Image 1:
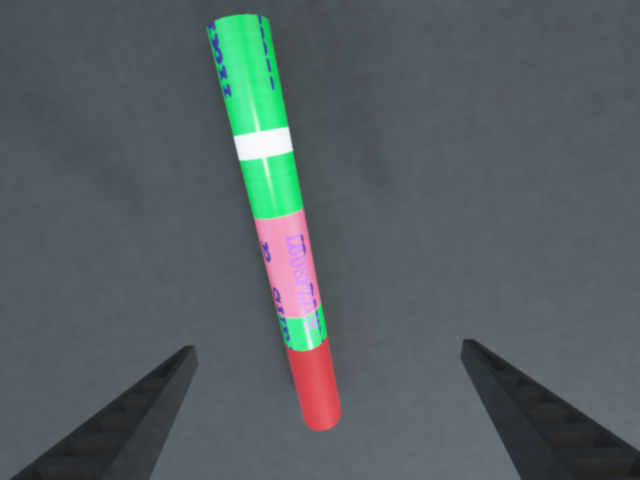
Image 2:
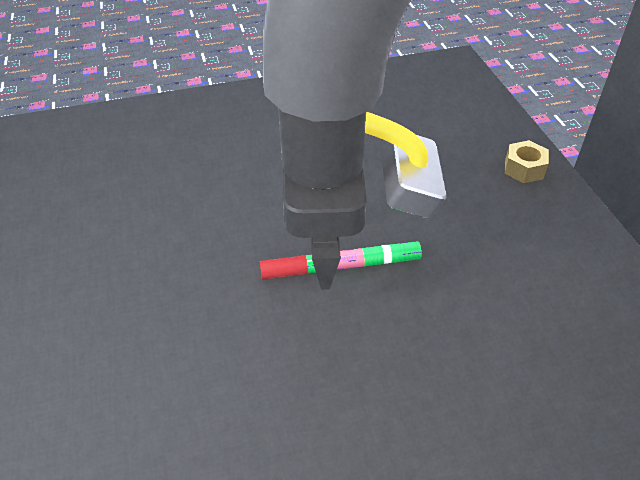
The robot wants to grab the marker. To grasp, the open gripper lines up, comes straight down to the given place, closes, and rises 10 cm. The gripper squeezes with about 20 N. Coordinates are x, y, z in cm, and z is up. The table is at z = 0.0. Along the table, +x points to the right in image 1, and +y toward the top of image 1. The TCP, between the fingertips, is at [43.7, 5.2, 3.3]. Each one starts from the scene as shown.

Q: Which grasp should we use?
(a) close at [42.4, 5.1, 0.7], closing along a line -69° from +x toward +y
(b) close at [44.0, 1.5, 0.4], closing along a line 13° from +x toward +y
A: (b)

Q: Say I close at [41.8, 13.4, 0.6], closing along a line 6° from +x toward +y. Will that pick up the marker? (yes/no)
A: yes

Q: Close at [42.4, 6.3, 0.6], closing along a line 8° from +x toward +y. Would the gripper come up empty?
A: No

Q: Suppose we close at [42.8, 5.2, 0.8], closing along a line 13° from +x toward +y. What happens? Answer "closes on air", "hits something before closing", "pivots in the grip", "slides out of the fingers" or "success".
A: success

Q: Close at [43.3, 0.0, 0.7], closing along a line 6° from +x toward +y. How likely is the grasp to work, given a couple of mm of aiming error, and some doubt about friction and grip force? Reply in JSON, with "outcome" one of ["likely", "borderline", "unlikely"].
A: {"outcome": "likely"}

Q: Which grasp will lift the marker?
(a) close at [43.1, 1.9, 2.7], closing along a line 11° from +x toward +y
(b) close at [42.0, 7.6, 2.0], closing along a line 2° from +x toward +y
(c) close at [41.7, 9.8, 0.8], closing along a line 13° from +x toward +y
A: (c)
